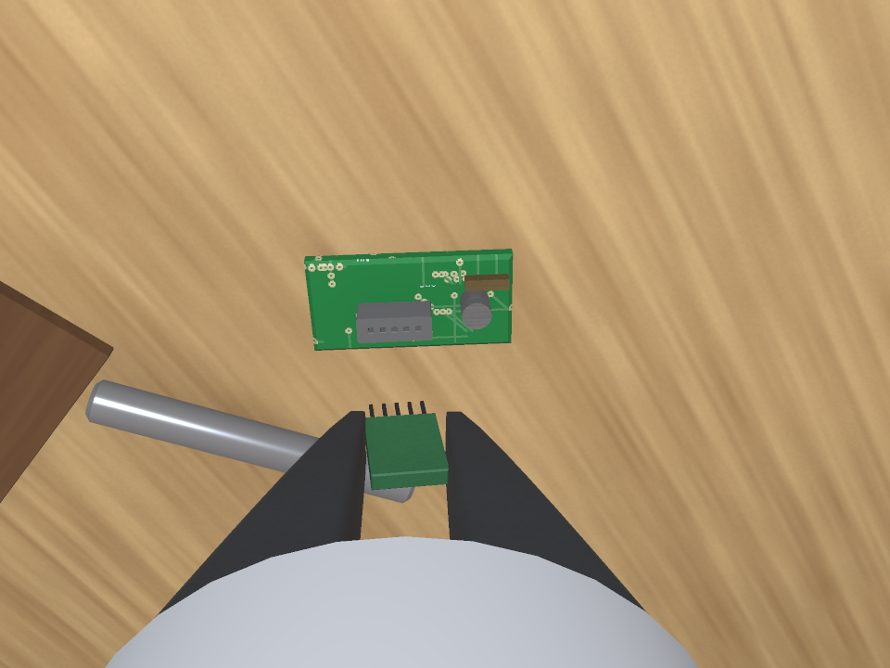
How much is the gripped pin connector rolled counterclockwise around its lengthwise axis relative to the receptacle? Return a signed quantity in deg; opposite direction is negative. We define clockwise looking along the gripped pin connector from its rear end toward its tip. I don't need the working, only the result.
-3

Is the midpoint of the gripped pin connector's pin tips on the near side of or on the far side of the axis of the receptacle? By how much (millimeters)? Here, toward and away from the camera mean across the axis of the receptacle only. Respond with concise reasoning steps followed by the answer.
Tip at (396, 404), receptacle at (394, 329)
Gap along the axis ≈ 18.7 mm
Pushed straight in, it lands at (397, 354)
Its miss has a component of 24.3 px to the far side
Scale that way ≈ 3.97 px/mm
Offset = 24.3 / 3.97 = 6.1 mm
Final answer: Far side, 6.1 mm

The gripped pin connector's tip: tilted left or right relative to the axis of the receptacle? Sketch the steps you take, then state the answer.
Tip at (396, 404)
20 mm back along its center line: (408, 467)
If it were straight, that would be at (395, 469)
The difference has a component of 13.1 px right
At about 5.61 px/mm, that's 13.1 / 5.61 = 2.3 mm
Its rear end leans asin(2.3 / 20) = 7° that way, so its tip points left
Final answer: Left

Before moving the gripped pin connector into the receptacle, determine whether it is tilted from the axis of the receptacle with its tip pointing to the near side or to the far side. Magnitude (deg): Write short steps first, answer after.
If it were straight, the gripped pin connector would be seen about 35° from end-on
It's seen about 35° from end-on
Its rear end leans 35 - 35 = 0°
Final answer: 0°
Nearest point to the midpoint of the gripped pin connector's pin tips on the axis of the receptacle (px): (393, 378)
